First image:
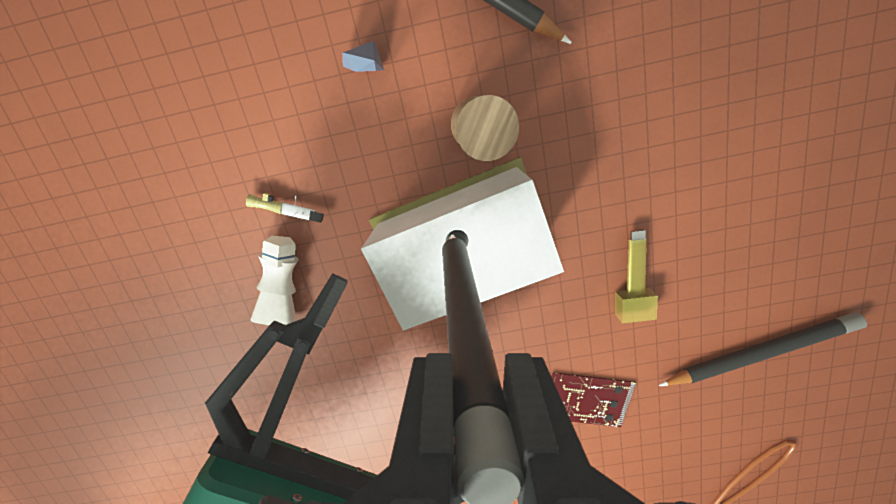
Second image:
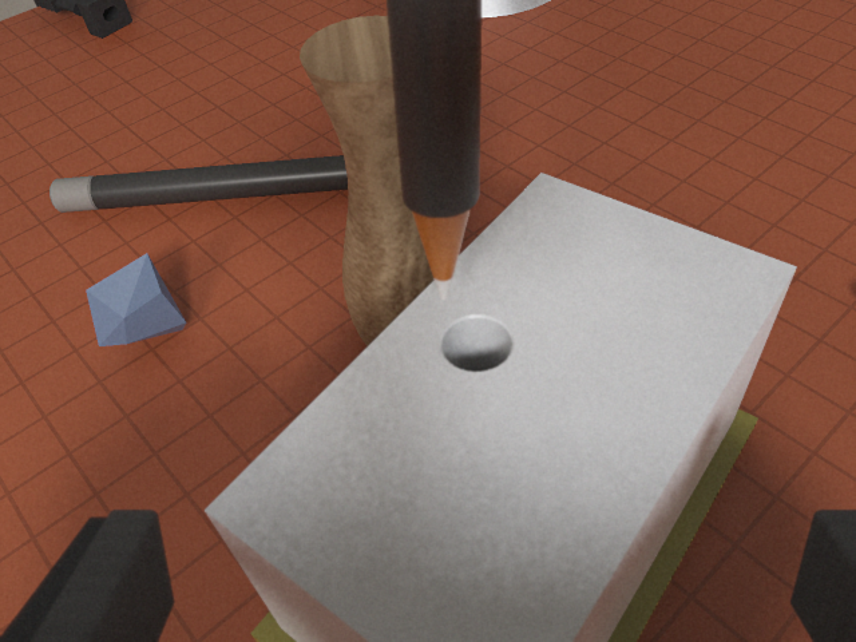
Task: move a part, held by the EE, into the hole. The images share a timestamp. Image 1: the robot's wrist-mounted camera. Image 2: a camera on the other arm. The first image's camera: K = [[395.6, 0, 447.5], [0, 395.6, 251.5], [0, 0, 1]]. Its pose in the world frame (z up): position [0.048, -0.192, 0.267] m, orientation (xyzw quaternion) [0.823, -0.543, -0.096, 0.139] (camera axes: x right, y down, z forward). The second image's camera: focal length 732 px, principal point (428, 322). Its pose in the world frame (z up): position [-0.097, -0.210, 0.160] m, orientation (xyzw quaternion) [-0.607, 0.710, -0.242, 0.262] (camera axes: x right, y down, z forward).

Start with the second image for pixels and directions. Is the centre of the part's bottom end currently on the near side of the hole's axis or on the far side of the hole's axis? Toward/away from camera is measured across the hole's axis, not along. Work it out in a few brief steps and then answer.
The second image: leading end at (444, 297), hole at (476, 342)
The first image: leading end at (452, 235), hole at (457, 240)
Let g be the gap along the axis, d the offset away from the second image's camera, and s the offset to the right in the second image
s ≈ -5.3 mm
In the second image it looks 8.2 mm out along the axis: 0.64 g + 0.77 d + 0.02 s = 8.2
In the first image it looks -2.8 mm out along the axis: 0.31 g - 0.81 d + 0.51 s = -2.8
Solving: g = 8.8 mm, d = 3.5 mm
=> far side

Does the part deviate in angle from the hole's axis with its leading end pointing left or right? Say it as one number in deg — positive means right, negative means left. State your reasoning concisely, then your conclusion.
Leading end at (444, 297)
30 mm back along its center line: (439, 153)
If it were straight, that would be at (431, 156)
The difference has a component of 8.2 px right
At about 6.82 px/mm, that's 8.2 / 6.82 = 1.2 mm
Its tail end leans asin(1.2 / 30) = 2° that way, so its leading end points left
=> -2

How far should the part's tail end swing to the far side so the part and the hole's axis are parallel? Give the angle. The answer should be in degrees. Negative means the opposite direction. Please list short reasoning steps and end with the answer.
If it were straight, the part would be seen about 44° from end-on
It's seen about 45° from end-on
Its tail end leans 45 - 44 = 1° to the far side, so its leading end points to the near side
=> -1

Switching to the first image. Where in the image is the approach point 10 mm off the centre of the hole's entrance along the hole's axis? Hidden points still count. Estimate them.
(457, 246)

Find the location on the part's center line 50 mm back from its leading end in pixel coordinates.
(457, 271)

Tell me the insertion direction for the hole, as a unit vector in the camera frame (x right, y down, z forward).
[0.01, -0.33, 0.94]

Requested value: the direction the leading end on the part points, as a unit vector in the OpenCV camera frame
[-0.04, -0.33, 0.94]

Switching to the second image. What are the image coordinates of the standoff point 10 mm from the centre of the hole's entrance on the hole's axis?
(474, 305)

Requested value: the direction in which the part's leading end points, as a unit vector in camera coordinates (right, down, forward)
[0.04, 0.68, 0.73]

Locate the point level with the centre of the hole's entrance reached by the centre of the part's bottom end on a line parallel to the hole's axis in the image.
(446, 330)

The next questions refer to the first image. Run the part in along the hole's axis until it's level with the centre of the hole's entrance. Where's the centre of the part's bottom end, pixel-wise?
(452, 231)

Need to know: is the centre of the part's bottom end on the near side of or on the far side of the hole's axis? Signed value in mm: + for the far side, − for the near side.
-5.7

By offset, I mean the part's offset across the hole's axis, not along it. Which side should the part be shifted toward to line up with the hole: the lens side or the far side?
the far side

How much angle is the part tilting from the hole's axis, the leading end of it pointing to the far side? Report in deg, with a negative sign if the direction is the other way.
0
